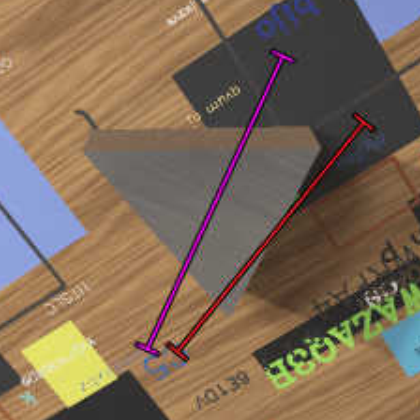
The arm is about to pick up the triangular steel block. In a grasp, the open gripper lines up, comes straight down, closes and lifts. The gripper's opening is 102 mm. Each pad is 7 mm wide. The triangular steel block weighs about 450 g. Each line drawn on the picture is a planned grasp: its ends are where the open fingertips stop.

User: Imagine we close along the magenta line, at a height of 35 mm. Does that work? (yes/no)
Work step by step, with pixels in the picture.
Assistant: Open fingertips: [147, 349] and [282, 56]
Way in: clear.
Between the pads: nothing. They close 7 mm short of it.
Answer: no
